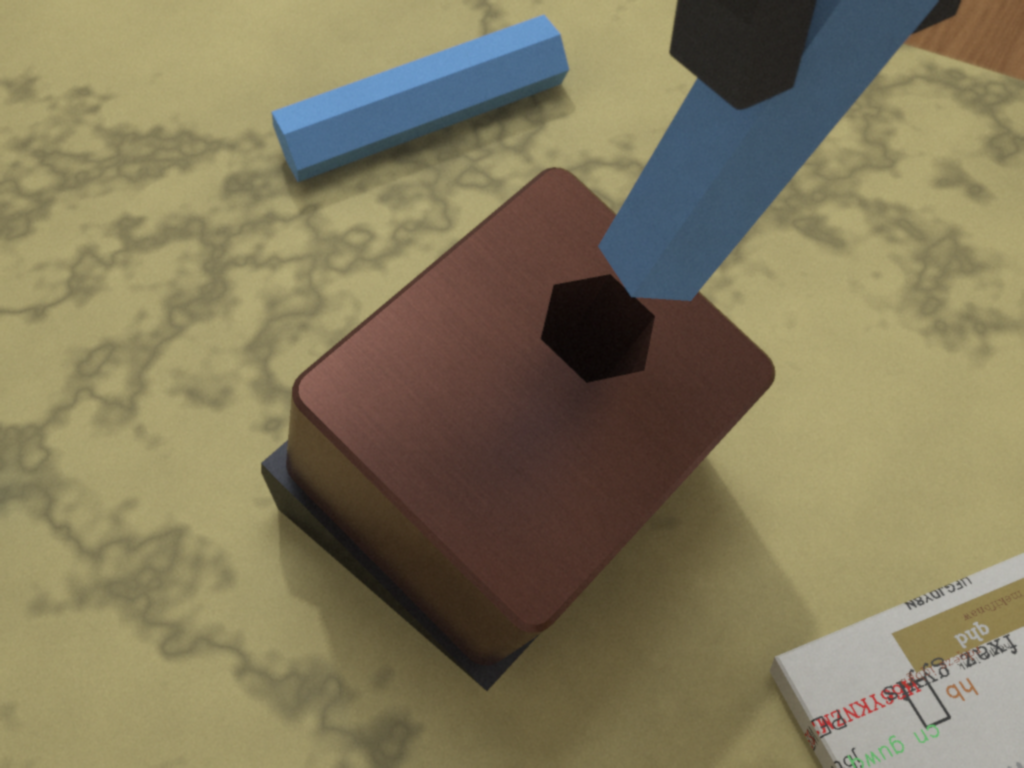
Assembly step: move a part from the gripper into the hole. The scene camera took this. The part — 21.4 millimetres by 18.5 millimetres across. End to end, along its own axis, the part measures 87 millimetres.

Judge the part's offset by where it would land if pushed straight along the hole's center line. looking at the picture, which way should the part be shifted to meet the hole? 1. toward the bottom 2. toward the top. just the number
1
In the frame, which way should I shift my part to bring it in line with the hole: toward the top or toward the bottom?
bottom
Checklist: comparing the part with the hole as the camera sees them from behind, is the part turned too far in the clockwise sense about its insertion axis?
Yes
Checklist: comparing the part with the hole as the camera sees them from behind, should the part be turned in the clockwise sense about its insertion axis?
No
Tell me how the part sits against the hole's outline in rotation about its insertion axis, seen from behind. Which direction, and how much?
Clockwise, 15 degrees
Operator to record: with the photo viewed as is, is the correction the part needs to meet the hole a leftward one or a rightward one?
Leftward
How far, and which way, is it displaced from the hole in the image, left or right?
2.0 mm right
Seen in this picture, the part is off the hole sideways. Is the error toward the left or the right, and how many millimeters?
Toward the right, 2.0 mm
